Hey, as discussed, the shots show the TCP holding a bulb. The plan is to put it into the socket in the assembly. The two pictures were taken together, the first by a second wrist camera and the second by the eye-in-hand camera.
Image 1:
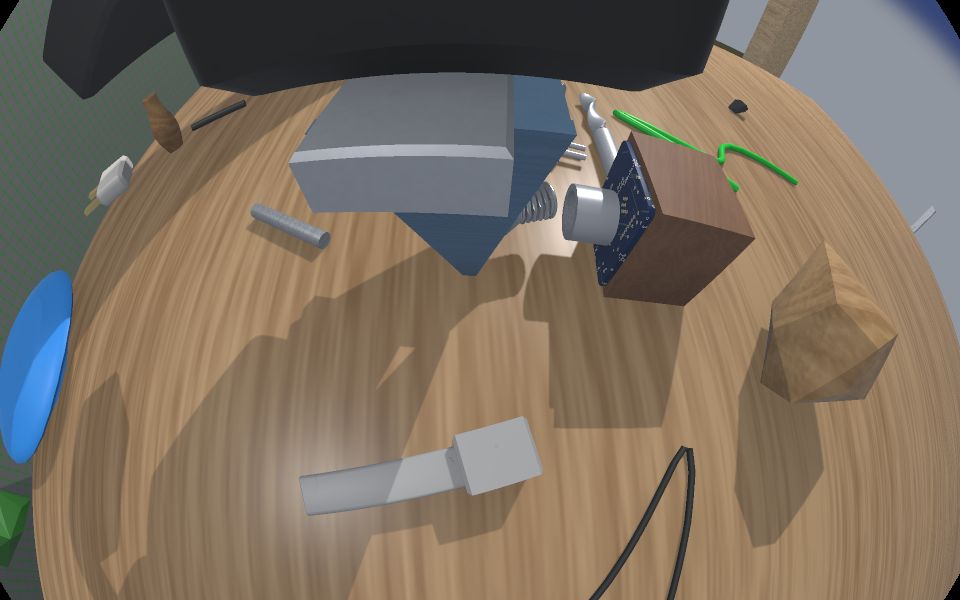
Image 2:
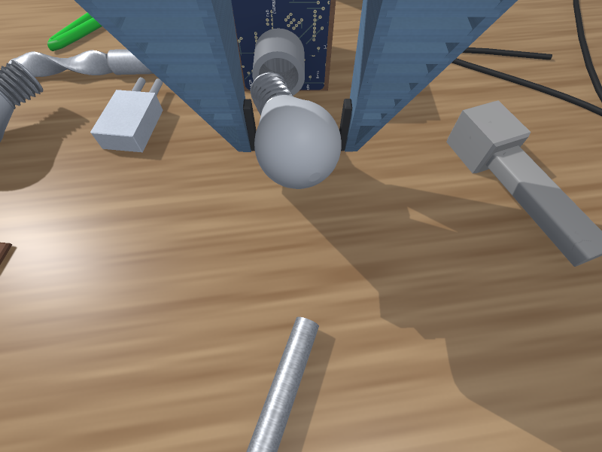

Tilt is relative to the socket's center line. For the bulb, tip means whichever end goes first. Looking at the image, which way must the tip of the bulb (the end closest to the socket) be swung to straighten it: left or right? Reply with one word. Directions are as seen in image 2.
right
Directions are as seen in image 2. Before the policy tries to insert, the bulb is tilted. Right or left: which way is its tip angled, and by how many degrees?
Left, 21.4 degrees
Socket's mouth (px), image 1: (569, 211)
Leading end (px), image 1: (548, 199)
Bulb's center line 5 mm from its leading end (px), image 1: (536, 201)
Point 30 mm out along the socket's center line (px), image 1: (483, 201)
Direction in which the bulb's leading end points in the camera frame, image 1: [0.95, -0.24, 0.18]
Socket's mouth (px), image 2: (278, 76)
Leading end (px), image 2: (267, 88)
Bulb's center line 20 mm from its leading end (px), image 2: (286, 123)
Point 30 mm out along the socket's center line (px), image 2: (276, 132)
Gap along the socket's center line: 7 mm
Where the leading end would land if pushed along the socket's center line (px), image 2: (268, 76)
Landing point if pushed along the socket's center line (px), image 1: (568, 202)
